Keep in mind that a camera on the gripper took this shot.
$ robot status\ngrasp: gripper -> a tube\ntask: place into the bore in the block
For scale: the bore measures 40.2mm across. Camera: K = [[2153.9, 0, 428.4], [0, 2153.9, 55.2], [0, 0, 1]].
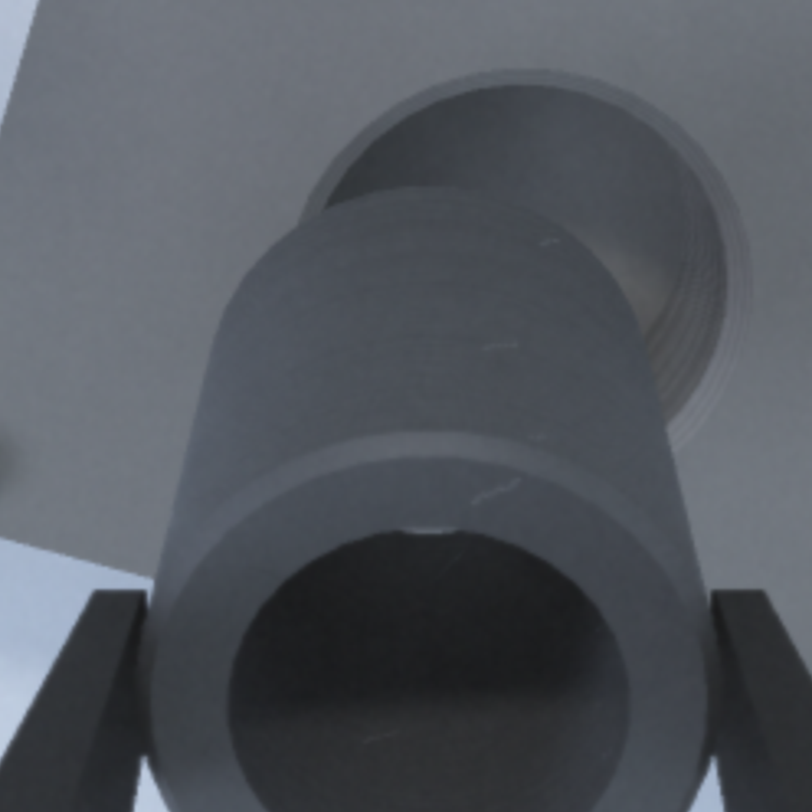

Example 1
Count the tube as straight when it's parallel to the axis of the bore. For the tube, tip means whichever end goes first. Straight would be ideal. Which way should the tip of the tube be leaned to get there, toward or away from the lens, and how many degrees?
Away from the lens, 2.4°
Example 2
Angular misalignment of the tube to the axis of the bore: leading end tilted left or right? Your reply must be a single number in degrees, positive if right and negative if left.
4.9
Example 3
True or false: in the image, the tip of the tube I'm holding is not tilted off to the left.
True
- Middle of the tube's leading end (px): (428, 396)
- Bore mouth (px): (519, 299)
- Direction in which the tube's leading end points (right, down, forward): [0.00, -0.27, 0.96]
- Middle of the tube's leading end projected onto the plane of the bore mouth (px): (412, 313)
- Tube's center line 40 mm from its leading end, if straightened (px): (472, 618)
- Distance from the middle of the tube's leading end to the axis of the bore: 10.1 mm
